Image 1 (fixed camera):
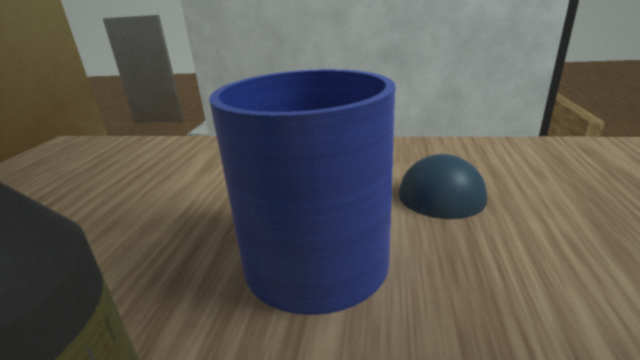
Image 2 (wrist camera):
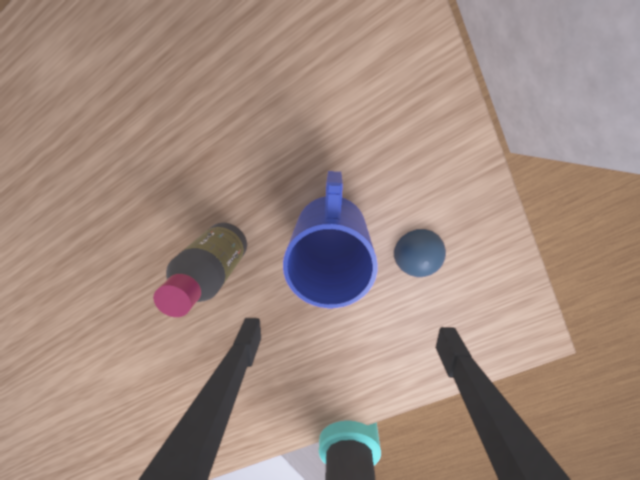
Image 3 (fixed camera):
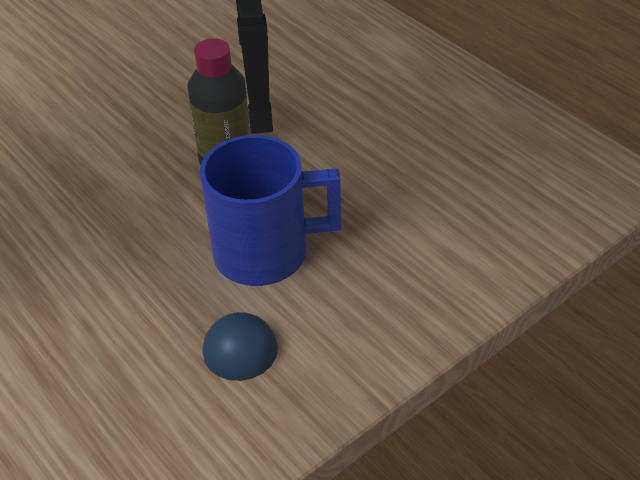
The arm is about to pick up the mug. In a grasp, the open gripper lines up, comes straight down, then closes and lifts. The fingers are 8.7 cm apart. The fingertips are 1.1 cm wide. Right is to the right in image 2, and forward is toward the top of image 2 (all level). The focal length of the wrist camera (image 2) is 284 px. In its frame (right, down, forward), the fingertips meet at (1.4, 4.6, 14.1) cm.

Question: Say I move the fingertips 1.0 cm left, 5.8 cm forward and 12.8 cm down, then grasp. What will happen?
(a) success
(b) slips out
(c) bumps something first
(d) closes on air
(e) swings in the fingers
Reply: a
